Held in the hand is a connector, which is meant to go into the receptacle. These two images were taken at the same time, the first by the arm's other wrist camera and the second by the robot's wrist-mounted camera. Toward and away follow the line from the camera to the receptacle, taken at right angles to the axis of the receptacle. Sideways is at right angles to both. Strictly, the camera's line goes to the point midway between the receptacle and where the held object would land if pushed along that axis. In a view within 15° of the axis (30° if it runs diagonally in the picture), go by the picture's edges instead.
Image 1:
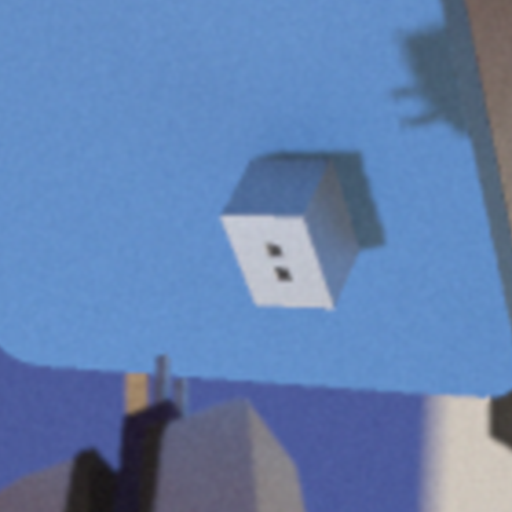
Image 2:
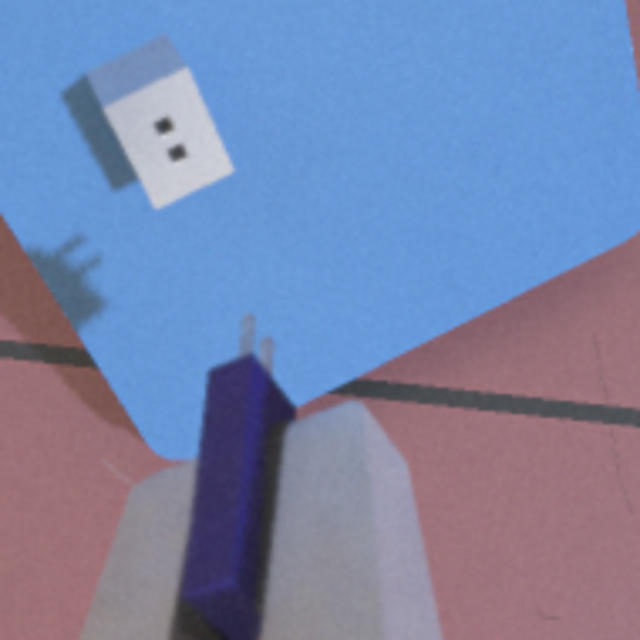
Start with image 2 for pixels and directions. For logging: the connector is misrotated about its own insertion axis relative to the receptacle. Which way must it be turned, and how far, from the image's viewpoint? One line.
clockwise 10 degrees

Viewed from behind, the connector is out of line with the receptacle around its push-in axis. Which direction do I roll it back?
Clockwise

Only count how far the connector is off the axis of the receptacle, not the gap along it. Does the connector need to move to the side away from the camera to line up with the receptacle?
No

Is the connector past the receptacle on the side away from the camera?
Yes

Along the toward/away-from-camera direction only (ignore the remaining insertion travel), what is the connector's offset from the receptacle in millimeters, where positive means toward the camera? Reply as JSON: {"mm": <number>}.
{"mm": -6.7}

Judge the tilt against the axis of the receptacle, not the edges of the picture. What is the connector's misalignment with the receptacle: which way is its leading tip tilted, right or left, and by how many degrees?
Right, 22 degrees

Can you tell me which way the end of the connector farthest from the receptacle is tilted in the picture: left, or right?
Left

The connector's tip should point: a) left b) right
a
